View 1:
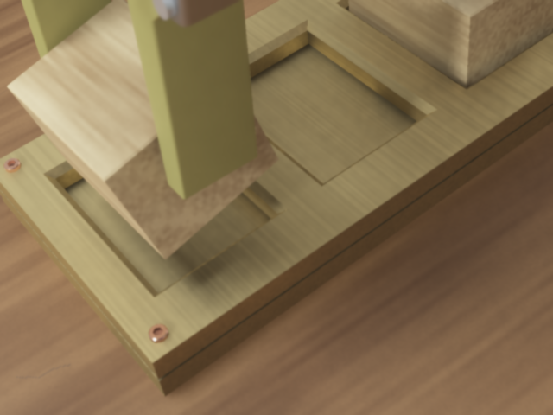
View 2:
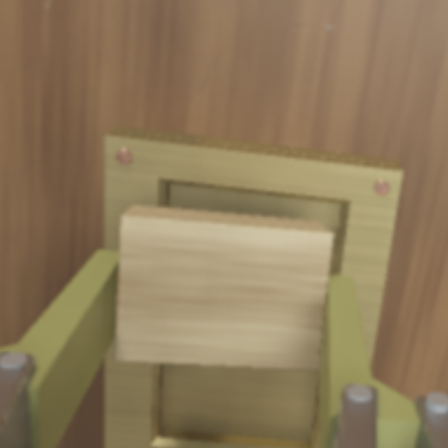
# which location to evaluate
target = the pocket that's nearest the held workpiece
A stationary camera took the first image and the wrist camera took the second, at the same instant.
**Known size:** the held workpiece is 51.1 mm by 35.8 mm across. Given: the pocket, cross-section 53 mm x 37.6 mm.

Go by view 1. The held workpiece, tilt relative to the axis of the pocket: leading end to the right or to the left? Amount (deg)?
14° right
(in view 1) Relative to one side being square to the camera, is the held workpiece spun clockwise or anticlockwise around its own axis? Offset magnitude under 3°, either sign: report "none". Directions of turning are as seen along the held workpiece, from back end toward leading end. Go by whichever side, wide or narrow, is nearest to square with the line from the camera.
anticlockwise
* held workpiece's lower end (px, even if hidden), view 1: (168, 162)
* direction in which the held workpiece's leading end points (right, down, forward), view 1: [0.35, 0.59, 0.73]
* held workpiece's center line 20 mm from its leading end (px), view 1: (132, 109)
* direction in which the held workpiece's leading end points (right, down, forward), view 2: [-0.19, -0.19, 0.96]
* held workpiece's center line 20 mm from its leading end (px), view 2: (224, 288)
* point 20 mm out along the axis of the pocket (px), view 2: (244, 279)
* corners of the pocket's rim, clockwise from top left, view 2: (165, 185), (343, 205), (328, 318), (161, 301)
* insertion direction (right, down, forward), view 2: [-0.04, -0.38, 0.92]
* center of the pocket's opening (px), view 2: (250, 254)
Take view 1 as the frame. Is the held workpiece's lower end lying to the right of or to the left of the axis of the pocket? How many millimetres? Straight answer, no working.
3.8 mm right
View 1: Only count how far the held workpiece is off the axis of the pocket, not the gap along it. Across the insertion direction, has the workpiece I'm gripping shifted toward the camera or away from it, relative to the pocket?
It has shifted toward the camera.
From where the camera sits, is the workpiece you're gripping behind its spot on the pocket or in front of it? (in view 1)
In front
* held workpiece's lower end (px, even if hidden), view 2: (222, 274)
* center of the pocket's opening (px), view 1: (161, 190)
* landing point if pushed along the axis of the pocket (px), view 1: (179, 201)
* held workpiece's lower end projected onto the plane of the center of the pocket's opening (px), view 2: (228, 256)
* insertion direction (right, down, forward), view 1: [0.11, 0.65, 0.75]
